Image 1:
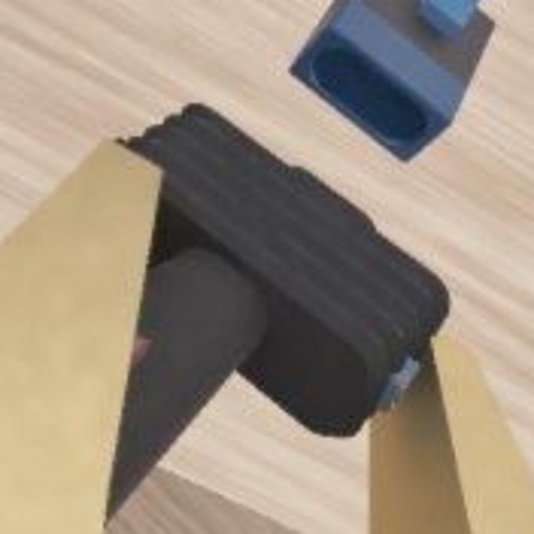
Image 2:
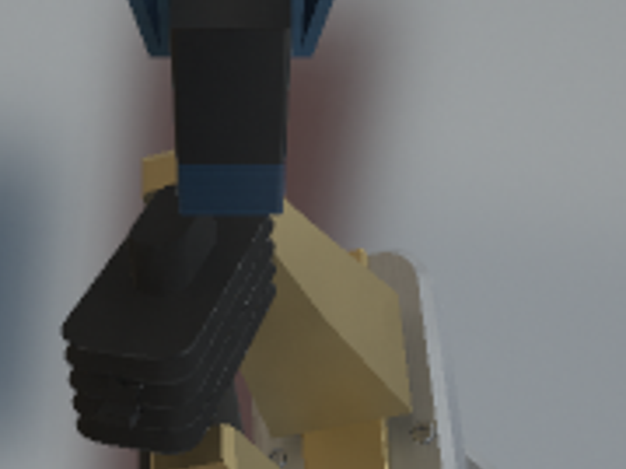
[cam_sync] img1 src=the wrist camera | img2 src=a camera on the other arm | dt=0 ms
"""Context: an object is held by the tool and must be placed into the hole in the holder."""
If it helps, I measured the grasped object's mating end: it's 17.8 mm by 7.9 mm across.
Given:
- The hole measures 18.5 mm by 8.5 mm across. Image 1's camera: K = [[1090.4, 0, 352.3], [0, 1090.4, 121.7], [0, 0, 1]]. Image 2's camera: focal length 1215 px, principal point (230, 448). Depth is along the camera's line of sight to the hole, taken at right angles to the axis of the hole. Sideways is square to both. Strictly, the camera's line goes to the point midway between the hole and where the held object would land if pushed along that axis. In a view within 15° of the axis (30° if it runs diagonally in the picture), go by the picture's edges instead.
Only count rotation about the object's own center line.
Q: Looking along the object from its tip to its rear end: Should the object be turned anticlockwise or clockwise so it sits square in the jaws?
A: Anticlockwise
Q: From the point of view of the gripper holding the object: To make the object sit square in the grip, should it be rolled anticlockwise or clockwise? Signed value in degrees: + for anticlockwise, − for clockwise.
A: -19
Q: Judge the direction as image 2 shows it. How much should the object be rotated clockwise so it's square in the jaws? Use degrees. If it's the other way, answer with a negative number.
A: -19
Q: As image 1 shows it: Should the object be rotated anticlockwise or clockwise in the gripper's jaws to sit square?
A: Clockwise
